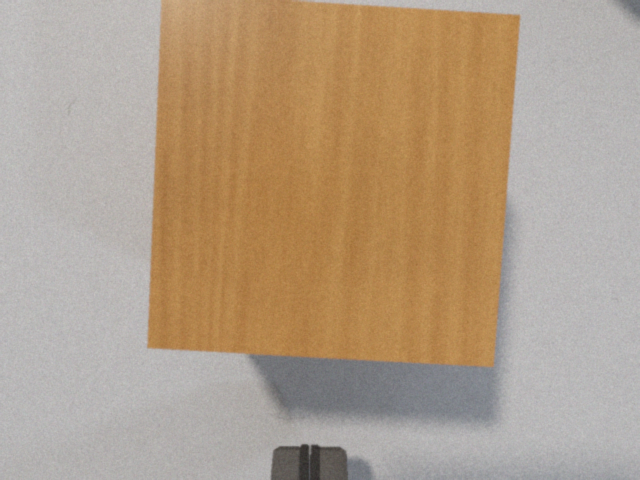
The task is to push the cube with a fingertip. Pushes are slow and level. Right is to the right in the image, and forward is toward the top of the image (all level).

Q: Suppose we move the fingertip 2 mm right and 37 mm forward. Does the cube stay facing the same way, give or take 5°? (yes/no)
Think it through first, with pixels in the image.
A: The push goes from (309, 457) to (321, 278).
In the image, it goes mostly up.
The center of mass is at (327, 189).
The push's line passes through the center of mass.
Pushing up, through the center of mass, slides it with almost no turn.
Answer: yes
